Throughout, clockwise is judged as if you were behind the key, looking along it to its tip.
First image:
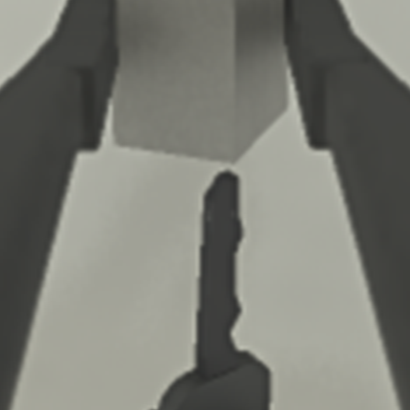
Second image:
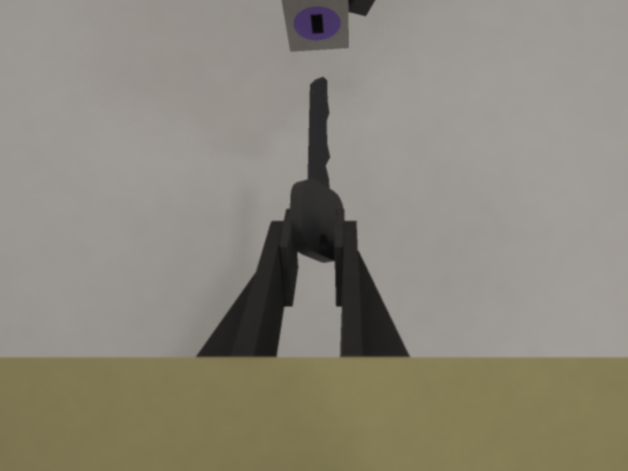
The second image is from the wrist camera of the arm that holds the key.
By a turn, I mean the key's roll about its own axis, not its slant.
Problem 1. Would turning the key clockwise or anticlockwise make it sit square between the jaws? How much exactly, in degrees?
clockwise, 31°
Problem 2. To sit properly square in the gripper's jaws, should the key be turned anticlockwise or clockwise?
clockwise
